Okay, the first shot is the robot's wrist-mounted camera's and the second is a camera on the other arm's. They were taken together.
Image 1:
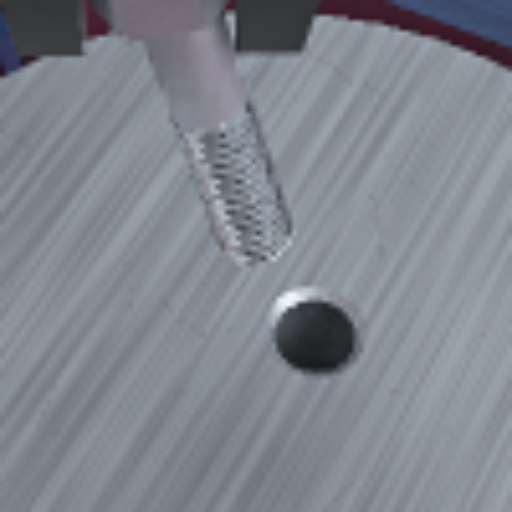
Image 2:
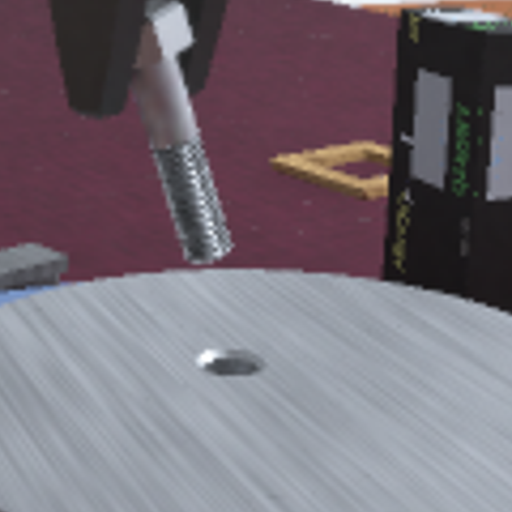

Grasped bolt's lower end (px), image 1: (256, 238)
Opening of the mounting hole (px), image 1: (315, 331)
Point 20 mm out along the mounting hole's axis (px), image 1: (331, 242)
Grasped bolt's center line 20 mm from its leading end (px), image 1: (208, 100)
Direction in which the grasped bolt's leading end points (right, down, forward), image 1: [0.23, 0.70, 0.68]
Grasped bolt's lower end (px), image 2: (208, 252)
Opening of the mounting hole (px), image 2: (230, 362)
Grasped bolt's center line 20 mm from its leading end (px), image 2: (173, 137)
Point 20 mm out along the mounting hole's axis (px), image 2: (235, 248)
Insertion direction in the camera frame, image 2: [-0.02, 0.98, 0.21]
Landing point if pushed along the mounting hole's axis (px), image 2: (204, 376)
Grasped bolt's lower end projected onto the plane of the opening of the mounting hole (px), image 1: (247, 333)
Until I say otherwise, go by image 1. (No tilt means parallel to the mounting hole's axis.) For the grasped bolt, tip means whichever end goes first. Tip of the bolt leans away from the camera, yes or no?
No
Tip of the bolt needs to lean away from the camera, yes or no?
Yes
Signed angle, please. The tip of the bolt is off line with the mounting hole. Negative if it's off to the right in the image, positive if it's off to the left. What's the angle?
-17°
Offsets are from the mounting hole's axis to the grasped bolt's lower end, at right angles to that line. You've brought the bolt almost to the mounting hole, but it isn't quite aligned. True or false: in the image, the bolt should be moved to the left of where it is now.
False
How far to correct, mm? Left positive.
-7.7 mm
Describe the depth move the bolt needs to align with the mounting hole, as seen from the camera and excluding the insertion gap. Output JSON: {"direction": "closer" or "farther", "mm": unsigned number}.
{"direction": "farther", "mm": 1.5}
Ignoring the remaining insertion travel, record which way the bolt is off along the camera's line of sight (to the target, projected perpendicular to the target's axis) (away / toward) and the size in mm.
Toward, 1.5 mm
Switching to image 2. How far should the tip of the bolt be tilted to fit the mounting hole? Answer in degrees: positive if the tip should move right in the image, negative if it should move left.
-17°
